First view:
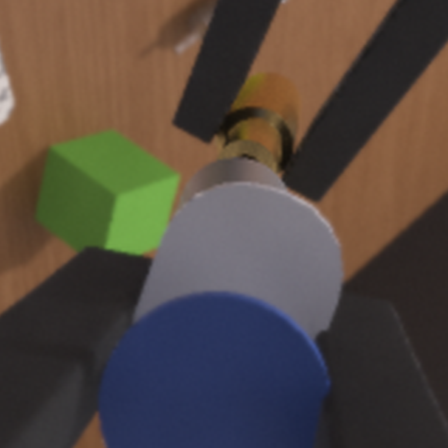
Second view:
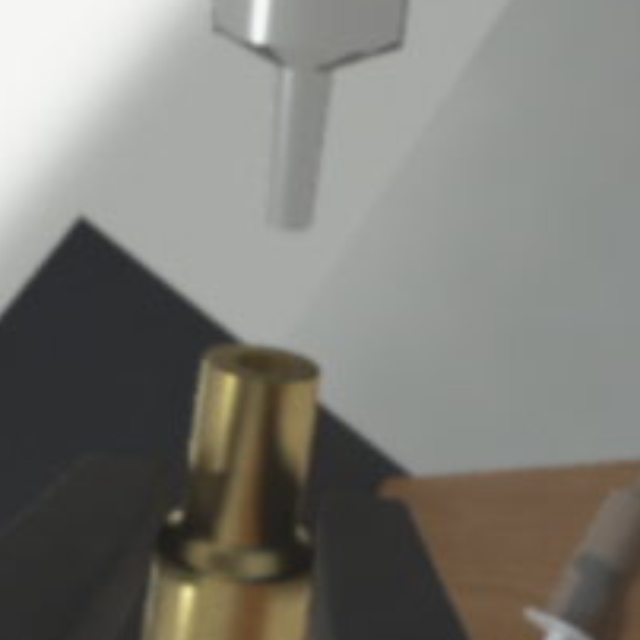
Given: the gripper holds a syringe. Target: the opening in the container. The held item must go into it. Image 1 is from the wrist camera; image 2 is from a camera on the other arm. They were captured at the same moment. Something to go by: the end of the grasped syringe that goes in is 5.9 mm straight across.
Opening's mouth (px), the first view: (245, 169)
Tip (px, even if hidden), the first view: (238, 185)
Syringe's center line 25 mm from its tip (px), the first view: (234, 222)
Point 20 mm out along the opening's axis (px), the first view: (235, 200)
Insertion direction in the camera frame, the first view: [0.07, -0.15, 0.99]
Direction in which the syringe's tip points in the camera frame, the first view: [-0.01, -0.10, 1.00]
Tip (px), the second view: (287, 225)
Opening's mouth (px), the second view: (262, 363)
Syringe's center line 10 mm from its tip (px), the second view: (297, 129)
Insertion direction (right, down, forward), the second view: [-0.14, 0.98, 0.14]
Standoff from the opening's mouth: 15.3 mm
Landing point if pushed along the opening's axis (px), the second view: (267, 367)
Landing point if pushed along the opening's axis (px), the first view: (246, 162)
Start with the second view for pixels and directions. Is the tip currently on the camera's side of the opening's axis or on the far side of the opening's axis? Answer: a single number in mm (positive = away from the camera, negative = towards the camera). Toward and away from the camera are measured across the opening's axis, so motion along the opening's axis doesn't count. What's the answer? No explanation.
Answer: -1.3
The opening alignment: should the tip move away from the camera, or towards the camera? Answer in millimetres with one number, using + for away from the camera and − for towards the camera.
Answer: 1.3
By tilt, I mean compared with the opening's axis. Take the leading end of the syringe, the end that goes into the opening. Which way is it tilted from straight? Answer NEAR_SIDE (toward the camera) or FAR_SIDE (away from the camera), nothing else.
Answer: FAR_SIDE
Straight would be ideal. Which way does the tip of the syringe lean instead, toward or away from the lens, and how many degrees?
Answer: Away from the lens, 5.1°
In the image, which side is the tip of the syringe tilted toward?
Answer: Right
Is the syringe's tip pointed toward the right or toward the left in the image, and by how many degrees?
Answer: Toward the right, 2.5°
